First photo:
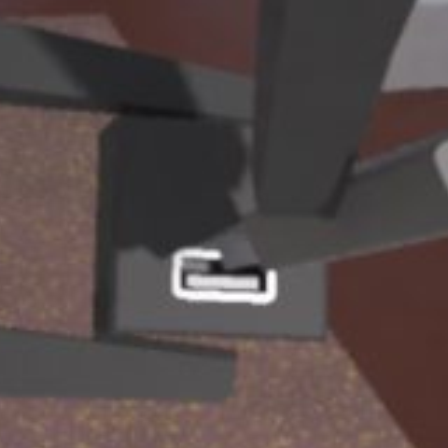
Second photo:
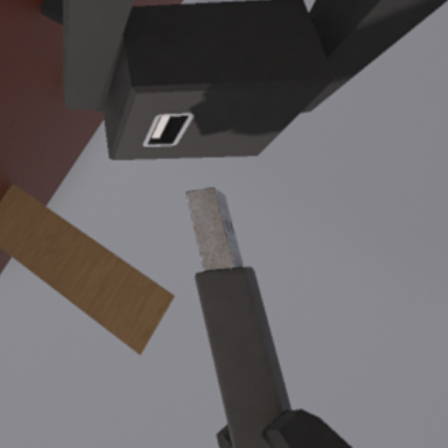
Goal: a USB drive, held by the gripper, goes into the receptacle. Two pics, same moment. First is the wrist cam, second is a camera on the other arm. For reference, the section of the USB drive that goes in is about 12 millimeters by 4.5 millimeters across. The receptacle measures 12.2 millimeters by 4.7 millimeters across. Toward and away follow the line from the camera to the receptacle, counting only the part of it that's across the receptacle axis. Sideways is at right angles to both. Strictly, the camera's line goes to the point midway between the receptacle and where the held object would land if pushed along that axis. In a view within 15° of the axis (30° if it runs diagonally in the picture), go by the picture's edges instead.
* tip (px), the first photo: [257, 235]
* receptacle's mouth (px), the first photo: [224, 275]
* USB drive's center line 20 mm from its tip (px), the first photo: [343, 209]
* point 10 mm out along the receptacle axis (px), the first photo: [246, 273]
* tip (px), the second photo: [205, 192]
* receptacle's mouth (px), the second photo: [166, 130]
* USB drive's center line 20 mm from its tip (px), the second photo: [238, 325]
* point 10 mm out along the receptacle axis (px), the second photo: [177, 186]
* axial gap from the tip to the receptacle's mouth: 0.0109 m
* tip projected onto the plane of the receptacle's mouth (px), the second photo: [192, 132]
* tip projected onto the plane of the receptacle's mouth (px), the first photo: [232, 240]
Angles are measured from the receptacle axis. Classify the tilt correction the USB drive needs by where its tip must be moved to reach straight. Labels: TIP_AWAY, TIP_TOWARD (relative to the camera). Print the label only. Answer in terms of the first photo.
TIP_AWAY
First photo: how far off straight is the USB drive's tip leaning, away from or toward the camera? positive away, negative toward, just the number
-9°
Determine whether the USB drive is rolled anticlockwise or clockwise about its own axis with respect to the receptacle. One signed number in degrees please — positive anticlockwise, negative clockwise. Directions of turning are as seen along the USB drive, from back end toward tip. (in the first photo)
+26
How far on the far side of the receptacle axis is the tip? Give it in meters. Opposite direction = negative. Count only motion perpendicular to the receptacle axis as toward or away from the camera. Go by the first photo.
+0.0019
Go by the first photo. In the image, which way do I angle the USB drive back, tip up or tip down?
Tip up
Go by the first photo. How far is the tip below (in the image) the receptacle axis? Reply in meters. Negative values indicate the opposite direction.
-0.0044
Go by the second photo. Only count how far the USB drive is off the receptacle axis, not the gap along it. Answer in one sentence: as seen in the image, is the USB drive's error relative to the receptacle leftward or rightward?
Its error is rightward.
